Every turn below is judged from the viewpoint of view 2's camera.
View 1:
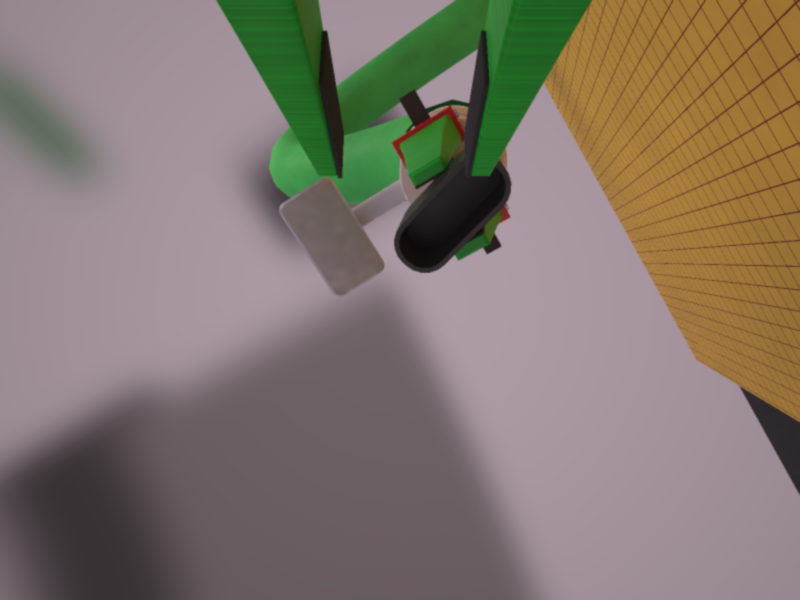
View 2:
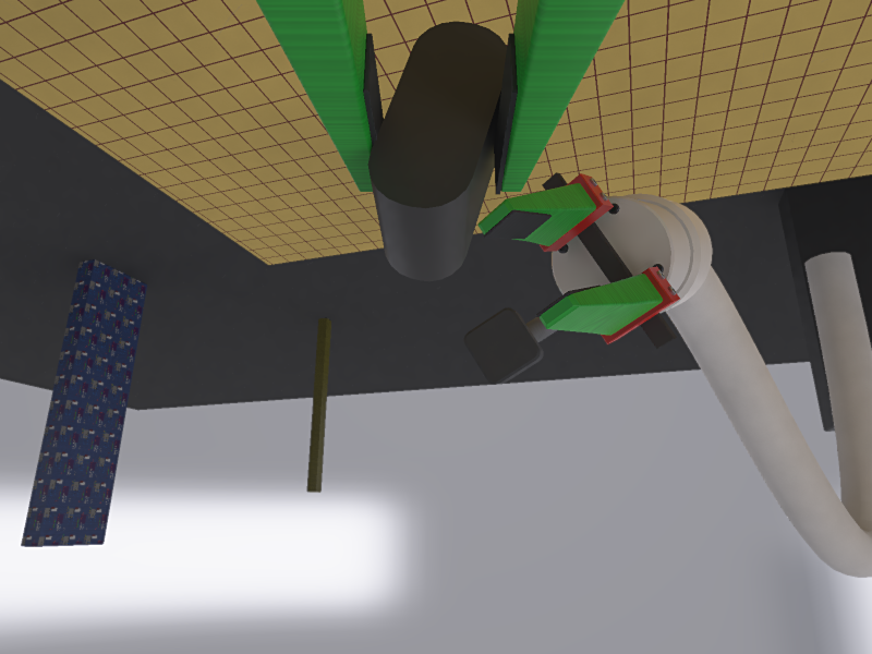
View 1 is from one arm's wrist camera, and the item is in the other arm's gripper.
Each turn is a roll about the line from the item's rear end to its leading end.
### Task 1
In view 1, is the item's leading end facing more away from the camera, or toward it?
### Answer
Toward
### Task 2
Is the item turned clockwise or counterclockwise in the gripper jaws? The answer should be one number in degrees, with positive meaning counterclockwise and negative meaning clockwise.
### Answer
-17
